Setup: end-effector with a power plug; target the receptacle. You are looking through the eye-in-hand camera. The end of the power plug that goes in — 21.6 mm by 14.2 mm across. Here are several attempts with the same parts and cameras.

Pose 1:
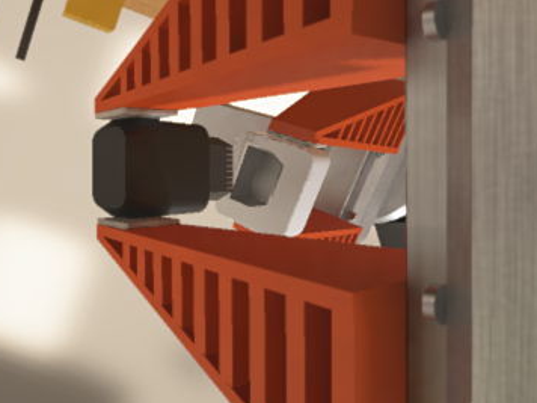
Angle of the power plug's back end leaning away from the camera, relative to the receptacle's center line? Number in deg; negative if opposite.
3

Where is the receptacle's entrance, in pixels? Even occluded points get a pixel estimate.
(255, 178)

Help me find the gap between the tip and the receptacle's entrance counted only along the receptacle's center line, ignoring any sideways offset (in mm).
25.4 mm

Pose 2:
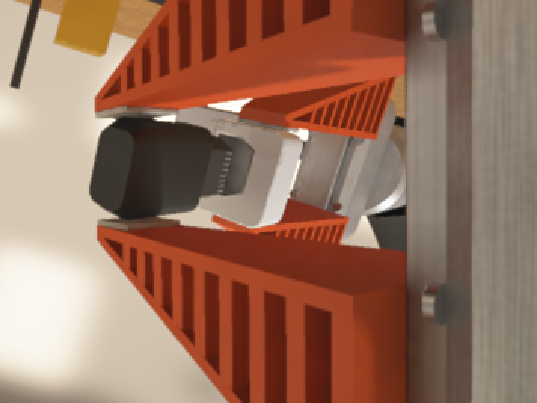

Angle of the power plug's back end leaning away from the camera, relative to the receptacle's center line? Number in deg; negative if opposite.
0

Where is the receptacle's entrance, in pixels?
(228, 166)

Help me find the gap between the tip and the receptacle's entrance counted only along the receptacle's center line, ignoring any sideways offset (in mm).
13.3 mm

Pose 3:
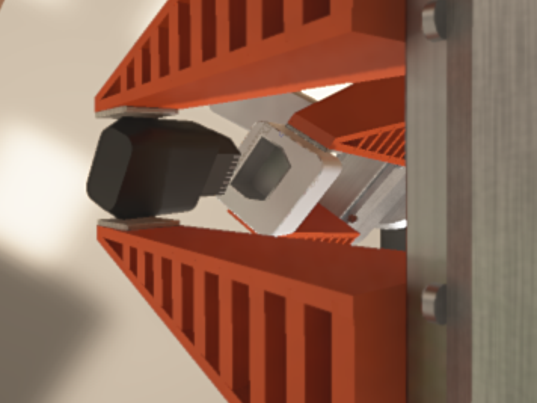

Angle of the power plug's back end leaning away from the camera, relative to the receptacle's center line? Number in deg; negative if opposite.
1

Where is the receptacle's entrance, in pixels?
(260, 172)

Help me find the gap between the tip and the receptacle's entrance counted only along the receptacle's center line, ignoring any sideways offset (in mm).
22.3 mm

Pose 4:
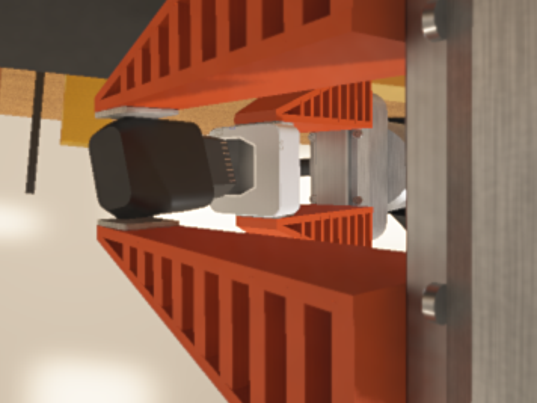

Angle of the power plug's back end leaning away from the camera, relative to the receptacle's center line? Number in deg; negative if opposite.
0

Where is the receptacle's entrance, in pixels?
(236, 166)

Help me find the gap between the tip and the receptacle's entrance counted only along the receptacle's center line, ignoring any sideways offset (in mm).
26.2 mm
